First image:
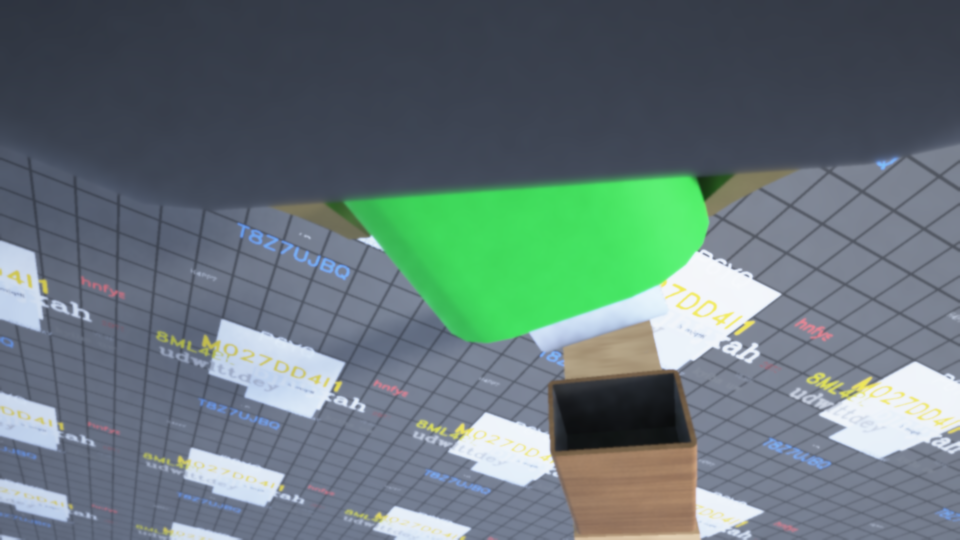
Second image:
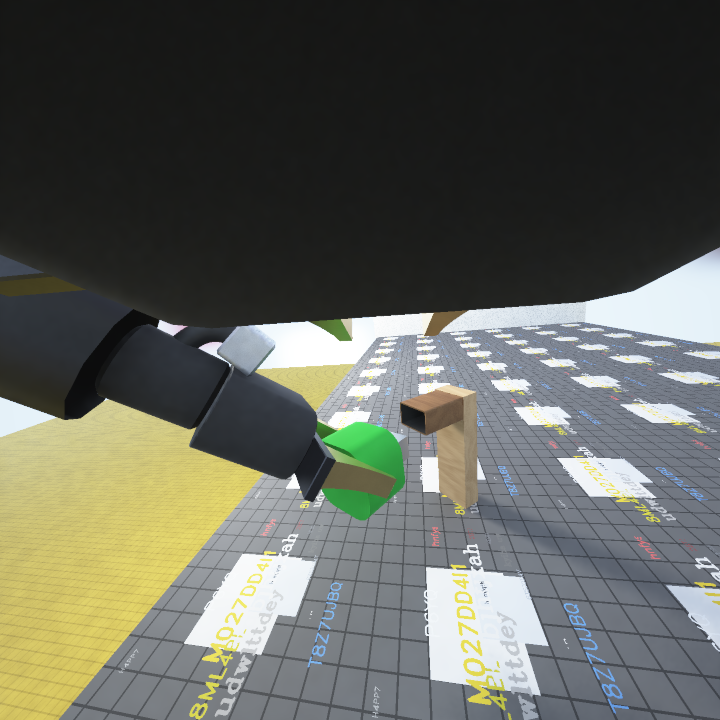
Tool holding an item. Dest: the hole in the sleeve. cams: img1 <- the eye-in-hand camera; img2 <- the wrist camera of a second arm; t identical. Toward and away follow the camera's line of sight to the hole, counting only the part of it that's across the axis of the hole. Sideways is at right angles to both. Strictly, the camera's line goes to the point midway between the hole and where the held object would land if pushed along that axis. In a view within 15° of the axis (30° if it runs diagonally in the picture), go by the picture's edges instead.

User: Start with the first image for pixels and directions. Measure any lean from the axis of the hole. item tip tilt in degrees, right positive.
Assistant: 13.7
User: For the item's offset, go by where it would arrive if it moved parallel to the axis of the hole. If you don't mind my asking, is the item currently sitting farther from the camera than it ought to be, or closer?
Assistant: farther
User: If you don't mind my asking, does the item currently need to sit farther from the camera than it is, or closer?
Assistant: closer
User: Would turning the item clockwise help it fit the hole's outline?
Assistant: Yes.
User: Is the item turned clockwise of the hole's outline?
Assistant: No.
